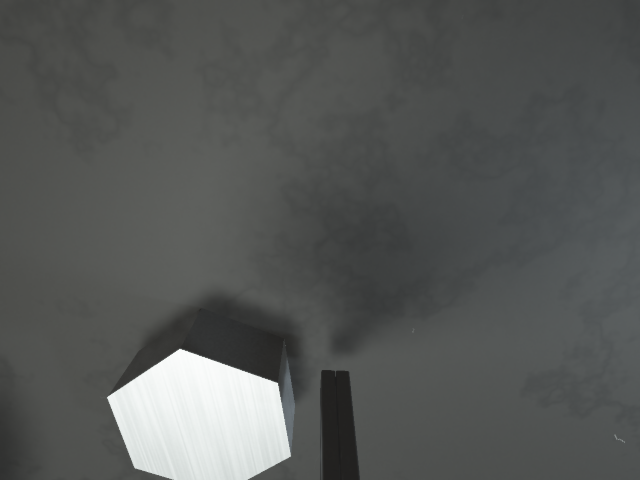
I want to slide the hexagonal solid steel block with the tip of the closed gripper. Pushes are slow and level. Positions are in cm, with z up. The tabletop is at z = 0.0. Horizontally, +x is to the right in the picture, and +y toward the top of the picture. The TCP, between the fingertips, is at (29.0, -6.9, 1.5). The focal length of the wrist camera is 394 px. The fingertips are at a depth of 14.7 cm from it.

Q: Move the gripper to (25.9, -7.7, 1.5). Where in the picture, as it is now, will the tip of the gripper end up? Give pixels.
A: (252, 396)

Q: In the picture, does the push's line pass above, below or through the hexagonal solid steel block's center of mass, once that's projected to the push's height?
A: Through it

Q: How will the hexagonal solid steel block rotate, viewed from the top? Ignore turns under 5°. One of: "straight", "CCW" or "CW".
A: straight
